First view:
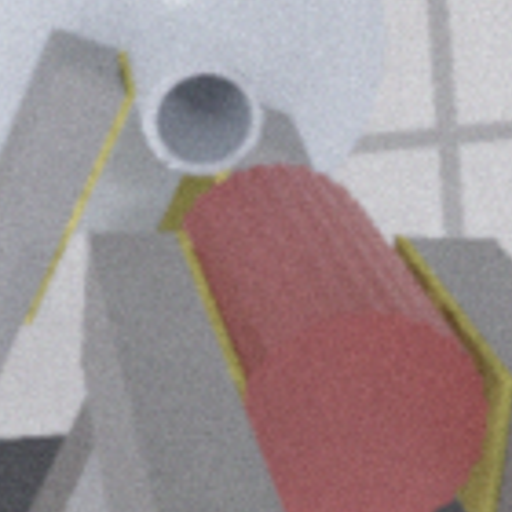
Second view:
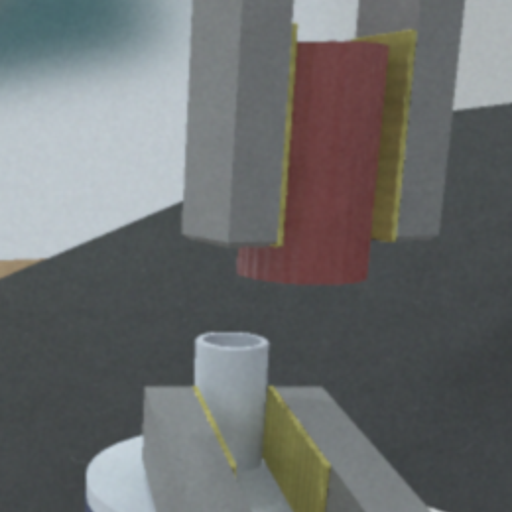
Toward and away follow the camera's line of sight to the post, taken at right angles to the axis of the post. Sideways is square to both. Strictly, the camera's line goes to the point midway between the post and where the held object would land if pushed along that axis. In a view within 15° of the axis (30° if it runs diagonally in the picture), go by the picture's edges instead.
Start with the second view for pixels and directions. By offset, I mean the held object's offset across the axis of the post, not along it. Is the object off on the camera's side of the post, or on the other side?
the camera's side
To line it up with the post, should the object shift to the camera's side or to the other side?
the other side
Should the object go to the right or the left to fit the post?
It should go to the left.
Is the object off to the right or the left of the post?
It's off to the right.
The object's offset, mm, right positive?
9.0 mm
